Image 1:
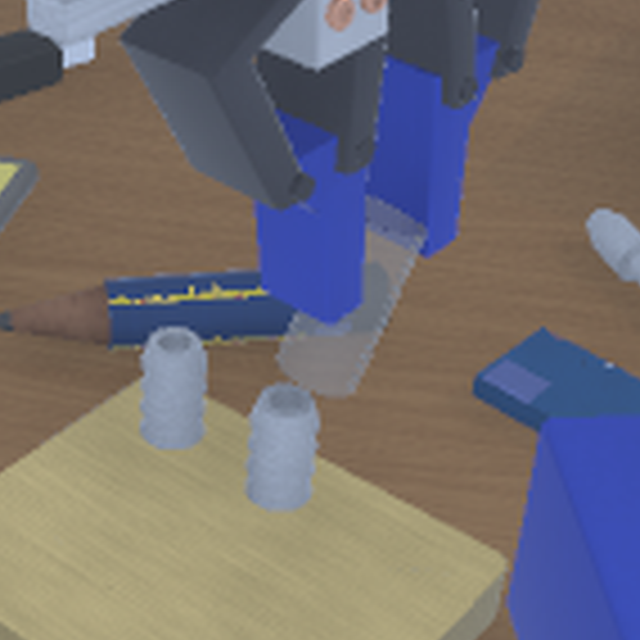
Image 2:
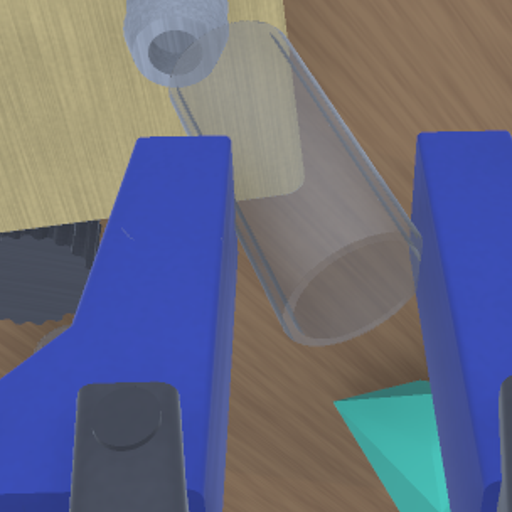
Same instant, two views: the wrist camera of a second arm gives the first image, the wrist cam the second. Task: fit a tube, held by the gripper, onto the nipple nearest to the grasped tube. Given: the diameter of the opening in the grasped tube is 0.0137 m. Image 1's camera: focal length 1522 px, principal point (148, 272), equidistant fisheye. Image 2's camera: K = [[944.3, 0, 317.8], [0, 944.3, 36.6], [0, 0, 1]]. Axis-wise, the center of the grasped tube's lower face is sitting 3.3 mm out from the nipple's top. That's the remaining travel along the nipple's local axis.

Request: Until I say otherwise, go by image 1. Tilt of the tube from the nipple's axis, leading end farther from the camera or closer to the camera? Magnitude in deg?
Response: Closer, 11°
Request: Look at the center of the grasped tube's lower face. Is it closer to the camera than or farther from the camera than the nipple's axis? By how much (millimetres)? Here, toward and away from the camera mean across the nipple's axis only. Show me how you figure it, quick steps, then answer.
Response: Image 1: leading end at (315, 374), nipple at (286, 400)
Image 2: leading end at (231, 72), nipple at (175, 53)
Let g be the gap along the axis, d the offset away from image 1's camera, and s the offset to the right in image 1
s ≈ 5.0 mm
In image 1 it looks 5.4 mm out along the axis: 0.79 g + 0.61 d - 0.01 s = 5.4
In image 2 it looks 2.1 mm out along the axis: 0.56 g - 0.59 d + 0.59 s = 2.1
Solving: g = 3.3 mm, d = 4.6 mm
Final answer: Farther, 4.6 mm
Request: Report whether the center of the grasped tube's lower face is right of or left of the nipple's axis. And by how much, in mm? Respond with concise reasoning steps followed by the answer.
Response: Leading end at (315, 374), nipple at (286, 400)
Gap along the axis ≈ 3.3 mm
Pushed straight on, it lands at (314, 388)
Its miss has a component of 26.3 px right
Scale that way ≈ 5.3 px/mm
Offset = 26.3 / 5.3 = 5.0 mm
Final answer: Right, 5.0 mm
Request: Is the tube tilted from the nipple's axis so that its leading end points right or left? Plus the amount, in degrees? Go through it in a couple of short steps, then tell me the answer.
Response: Leading end at (315, 374)
30 mm back along its center line: (377, 234)
If it were straight, that would be at (328, 237)
The difference has a component of 49.5 px right
At about 5.57 px/mm, that's 49.5 / 5.57 = 8.9 mm
Its back end leans asin(8.9 / 30) = 17° that way, so its leading end points left
Final answer: Left, 17°
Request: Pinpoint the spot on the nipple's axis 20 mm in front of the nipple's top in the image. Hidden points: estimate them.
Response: (293, 312)
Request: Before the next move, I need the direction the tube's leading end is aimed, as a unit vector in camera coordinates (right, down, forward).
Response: [-0.33, 0.86, 0.39]
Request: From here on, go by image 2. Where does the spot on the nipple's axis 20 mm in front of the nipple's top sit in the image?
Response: (170, 159)
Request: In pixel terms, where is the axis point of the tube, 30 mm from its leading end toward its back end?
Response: (340, 259)
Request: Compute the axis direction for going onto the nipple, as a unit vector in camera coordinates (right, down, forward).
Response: [-0.10, -0.54, 0.83]
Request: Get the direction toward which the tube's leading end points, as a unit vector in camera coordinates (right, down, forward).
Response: [-0.42, -0.59, 0.69]
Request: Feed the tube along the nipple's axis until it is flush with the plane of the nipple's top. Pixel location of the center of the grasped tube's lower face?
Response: (230, 57)
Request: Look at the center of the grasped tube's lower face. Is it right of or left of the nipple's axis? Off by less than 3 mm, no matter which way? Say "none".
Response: Right
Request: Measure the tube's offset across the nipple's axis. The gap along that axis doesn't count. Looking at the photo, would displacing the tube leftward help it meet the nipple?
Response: Yes
